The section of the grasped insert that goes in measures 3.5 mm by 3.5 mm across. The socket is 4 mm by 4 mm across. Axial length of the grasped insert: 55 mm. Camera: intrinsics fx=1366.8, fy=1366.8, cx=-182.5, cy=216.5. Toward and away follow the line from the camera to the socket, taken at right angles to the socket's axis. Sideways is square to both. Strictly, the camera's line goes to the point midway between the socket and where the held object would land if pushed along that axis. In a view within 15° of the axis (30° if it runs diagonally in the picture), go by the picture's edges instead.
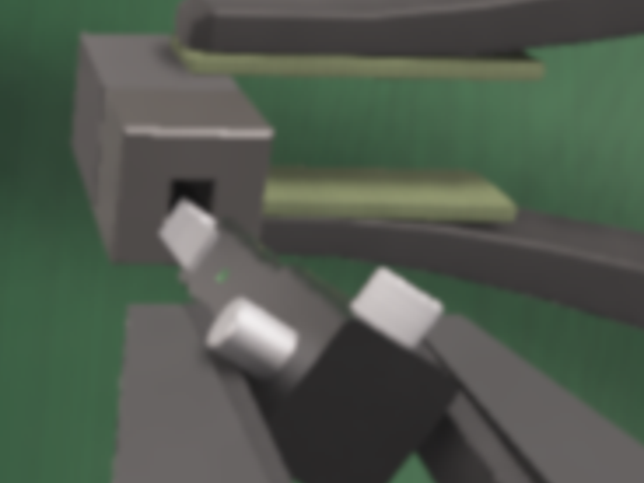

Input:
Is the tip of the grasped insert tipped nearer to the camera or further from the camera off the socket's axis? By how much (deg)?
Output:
11° further

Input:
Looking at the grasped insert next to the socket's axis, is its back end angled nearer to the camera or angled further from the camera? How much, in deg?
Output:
11° nearer

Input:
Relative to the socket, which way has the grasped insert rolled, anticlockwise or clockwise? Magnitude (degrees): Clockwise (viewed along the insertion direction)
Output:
31° clockwise

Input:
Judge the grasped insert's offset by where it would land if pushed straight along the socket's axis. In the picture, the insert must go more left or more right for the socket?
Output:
More right

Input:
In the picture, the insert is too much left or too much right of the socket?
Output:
Too much left

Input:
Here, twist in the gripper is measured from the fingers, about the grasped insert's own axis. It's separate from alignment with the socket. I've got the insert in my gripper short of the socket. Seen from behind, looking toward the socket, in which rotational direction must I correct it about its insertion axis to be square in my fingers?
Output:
Counter-clockwise

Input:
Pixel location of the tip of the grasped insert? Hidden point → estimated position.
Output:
(187, 227)

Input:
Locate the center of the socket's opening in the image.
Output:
(191, 200)

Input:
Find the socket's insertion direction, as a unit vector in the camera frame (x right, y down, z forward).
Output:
[0.07, -0.36, 0.93]

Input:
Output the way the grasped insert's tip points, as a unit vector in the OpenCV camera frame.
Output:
[0.11, -0.16, 0.98]

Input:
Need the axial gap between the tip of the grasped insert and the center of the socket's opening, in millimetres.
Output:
7

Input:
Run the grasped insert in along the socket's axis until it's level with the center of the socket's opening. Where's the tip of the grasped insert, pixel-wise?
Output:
(174, 201)
